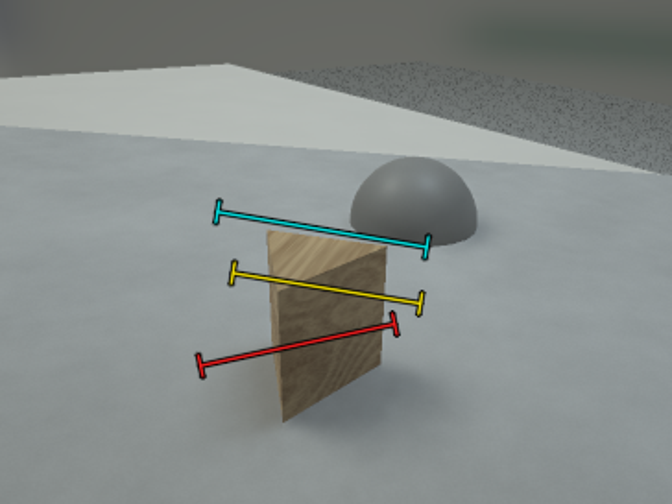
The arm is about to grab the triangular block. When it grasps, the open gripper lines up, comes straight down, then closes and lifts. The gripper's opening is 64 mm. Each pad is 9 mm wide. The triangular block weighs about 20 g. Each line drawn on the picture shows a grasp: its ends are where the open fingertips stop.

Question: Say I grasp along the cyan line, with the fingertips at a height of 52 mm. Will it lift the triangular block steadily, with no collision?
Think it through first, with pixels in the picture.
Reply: Open fingertips: (217, 211) and (426, 247)
Way in: clear.
Between the pads: nothing. They close 9 mm short of it.
Answer: No
